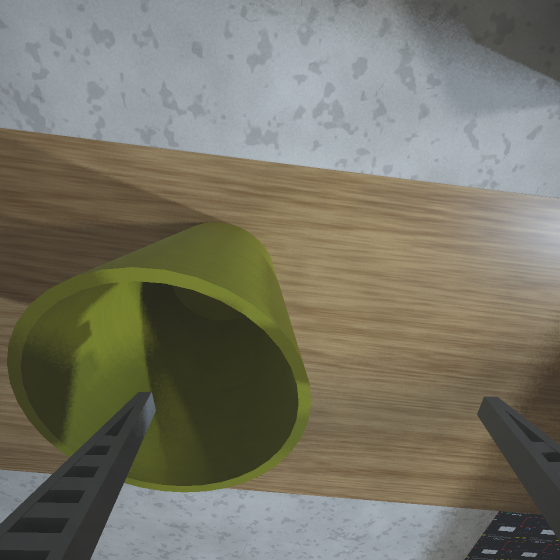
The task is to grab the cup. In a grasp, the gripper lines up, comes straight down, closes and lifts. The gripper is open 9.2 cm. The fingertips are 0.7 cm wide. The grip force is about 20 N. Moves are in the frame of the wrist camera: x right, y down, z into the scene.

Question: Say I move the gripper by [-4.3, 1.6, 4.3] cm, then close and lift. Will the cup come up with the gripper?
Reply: No

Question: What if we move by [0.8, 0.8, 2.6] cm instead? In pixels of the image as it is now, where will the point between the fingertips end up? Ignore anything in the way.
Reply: [330, 396]
